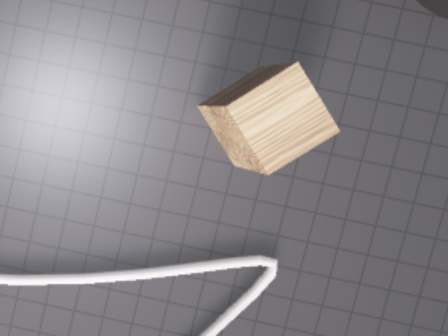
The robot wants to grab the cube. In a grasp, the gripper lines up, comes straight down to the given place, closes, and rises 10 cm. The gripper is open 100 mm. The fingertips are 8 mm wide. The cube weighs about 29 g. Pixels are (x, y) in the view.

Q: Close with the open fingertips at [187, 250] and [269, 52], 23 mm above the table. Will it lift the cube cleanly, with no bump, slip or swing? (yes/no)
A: no
